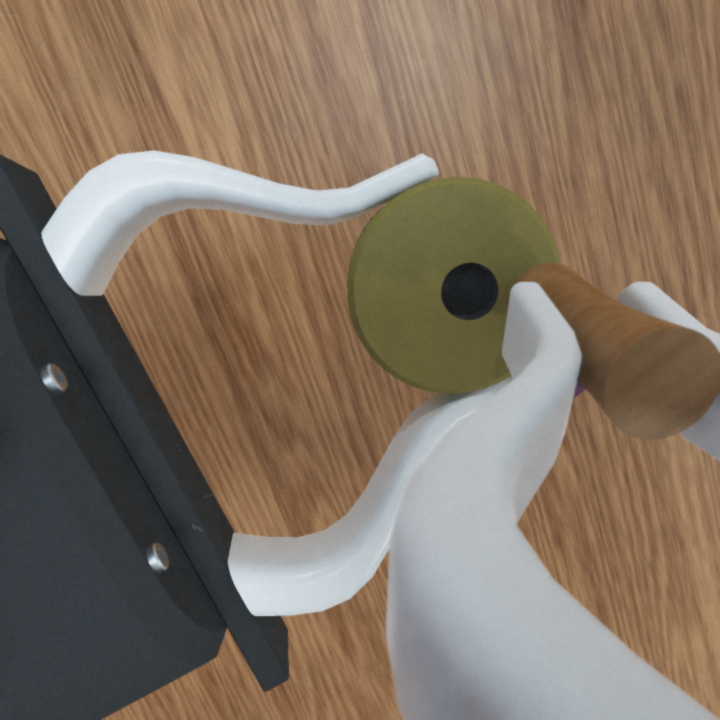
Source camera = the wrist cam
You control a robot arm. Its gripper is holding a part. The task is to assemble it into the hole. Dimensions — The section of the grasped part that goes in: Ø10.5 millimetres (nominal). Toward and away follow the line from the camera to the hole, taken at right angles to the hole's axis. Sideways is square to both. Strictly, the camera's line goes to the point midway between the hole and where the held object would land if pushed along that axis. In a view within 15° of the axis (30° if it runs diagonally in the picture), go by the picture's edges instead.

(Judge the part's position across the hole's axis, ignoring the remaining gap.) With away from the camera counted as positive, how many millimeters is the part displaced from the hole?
11.4 mm

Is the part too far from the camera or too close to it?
Too far from the camera, by 11.4 mm.

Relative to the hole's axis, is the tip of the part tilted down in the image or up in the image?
Up

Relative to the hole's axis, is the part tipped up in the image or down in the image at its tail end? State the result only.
Down

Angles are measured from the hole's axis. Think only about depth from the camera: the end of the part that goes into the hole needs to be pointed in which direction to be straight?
Away from the camera
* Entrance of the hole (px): (469, 291)
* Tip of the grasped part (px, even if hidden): (533, 294)
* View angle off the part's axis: 26°
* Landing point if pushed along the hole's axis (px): (531, 293)
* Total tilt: 9°
